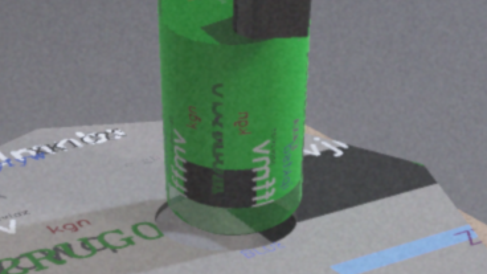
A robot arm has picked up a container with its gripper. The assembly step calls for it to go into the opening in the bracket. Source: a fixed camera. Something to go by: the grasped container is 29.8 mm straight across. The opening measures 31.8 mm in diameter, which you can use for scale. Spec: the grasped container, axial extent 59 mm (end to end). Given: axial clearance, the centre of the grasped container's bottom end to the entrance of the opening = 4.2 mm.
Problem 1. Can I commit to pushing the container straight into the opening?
Not yet. Swing the container's tail end 11.8° away from the camera, pivoting on its bottom. Shift the container 1.6 mm left and 0.7 mm towards the camera. Then push it straight in.
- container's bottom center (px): (233, 199)
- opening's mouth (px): (225, 217)
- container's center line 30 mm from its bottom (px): (233, 82)
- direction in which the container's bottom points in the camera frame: [0.05, 0.74, 0.67]
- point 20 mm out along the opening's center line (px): (226, 133)
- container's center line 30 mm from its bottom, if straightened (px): (235, 69)
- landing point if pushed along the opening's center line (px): (233, 216)
